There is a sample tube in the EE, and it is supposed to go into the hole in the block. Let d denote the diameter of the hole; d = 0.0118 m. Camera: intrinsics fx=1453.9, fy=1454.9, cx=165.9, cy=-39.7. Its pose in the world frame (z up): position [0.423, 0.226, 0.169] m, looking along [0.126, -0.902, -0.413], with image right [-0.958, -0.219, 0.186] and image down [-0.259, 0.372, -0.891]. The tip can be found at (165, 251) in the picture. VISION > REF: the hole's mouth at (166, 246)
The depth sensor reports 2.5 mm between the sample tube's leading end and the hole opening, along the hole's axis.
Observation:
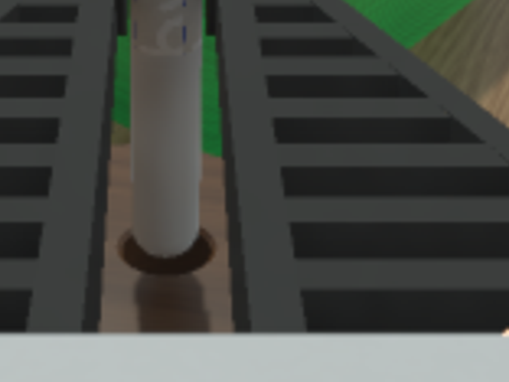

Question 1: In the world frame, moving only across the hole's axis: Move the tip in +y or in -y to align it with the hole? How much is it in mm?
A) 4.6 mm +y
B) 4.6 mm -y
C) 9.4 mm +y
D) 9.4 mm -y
B
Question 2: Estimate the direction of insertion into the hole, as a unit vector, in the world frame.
[-0.19, 0.00, -0.98]
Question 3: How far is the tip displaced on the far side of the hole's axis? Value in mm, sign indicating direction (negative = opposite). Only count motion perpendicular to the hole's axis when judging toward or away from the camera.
-4.7
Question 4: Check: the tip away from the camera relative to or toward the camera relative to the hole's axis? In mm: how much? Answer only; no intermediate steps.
Toward, 4.7 mm
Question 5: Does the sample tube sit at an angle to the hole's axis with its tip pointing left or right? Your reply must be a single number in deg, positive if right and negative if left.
0
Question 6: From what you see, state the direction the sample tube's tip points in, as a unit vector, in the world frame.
[-0.19, 0.01, -0.98]
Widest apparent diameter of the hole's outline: 90 px
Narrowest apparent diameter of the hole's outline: 50 px
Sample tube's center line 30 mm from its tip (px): (166, 35)
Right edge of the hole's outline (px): (211, 246)
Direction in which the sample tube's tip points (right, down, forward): [0.00, 0.93, 0.38]
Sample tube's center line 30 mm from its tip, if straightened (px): (165, 36)
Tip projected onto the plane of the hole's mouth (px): (165, 267)
